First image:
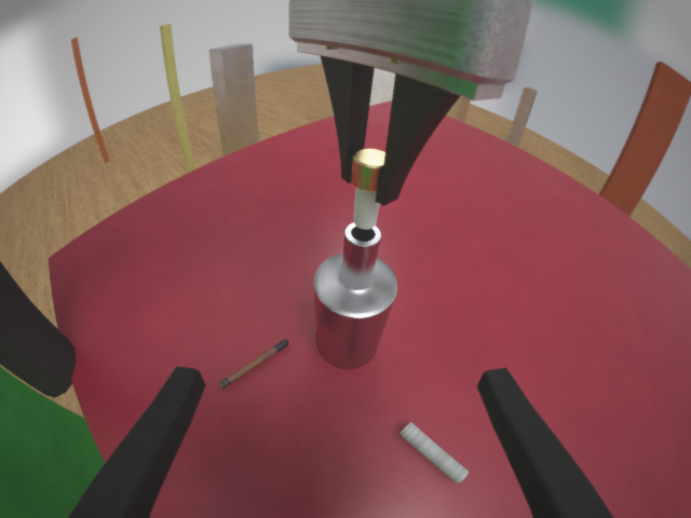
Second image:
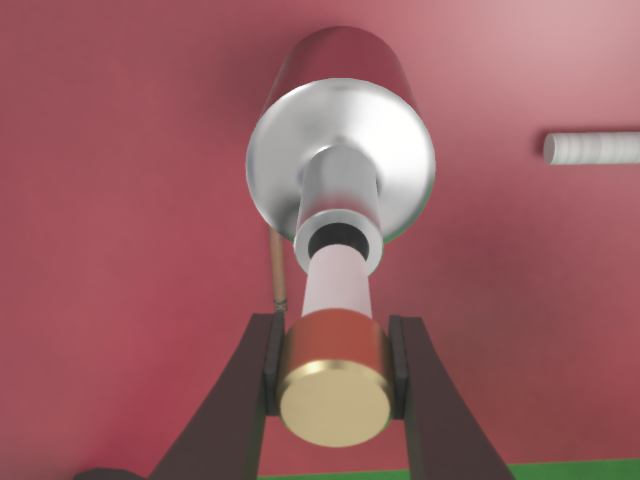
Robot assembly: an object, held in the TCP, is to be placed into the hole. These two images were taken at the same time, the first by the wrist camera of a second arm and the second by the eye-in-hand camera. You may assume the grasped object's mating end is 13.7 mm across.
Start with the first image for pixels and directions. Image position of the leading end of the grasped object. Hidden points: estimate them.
x=364, y=221
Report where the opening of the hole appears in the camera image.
x=363, y=233
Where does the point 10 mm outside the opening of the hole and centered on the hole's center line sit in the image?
x=365, y=219
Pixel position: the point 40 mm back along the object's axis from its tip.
x=373, y=157
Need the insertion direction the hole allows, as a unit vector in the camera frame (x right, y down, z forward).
[-0.06, 0.68, 0.73]
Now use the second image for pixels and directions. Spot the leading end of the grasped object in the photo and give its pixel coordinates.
x=337, y=269
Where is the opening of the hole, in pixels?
x=338, y=249
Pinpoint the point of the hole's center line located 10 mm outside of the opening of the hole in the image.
x=338, y=273
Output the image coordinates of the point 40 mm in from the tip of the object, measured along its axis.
x=334, y=407
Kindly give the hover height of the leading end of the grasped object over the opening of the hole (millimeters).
8 mm
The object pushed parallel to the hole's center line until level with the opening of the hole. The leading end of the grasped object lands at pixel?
x=338, y=249
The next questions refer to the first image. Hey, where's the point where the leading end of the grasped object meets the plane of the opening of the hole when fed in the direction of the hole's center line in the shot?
x=363, y=232
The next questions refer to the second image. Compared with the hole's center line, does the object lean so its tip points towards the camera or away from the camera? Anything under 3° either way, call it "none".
none
